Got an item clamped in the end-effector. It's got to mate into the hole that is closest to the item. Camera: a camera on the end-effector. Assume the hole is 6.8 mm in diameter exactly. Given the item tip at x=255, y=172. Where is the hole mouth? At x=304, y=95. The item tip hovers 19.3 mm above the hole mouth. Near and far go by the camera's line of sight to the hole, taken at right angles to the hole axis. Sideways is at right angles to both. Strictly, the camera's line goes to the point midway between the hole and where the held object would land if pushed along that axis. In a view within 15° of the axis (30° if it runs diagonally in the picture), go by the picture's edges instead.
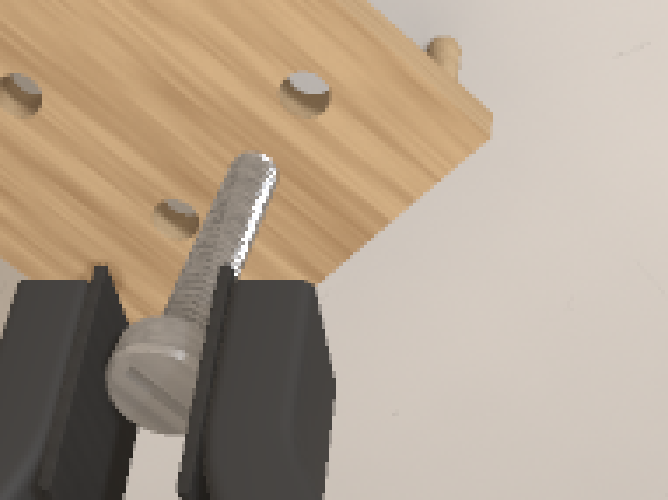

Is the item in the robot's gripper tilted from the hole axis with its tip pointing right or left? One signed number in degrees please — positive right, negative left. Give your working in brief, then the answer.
Tip at x=255, y=172
30 mm back along its center line: x=187, y=330
If it were straight, that would be at x=202, y=332
The difference has a component of 15.5 px left
At about 10.03 px/mm, that's 15.5 / 10.03 = 1.5 mm
Its back end leans asin(1.5 / 30) = 3° that way, so its tip points right
Answer: +3
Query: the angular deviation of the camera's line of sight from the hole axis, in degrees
30 degrees
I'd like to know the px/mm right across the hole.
7.7
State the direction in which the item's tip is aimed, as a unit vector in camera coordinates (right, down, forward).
[0.05, -0.58, 0.81]
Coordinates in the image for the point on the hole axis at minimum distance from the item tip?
x=279, y=174
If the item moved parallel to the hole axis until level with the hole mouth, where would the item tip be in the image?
x=282, y=92
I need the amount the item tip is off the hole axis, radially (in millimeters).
2.9 mm
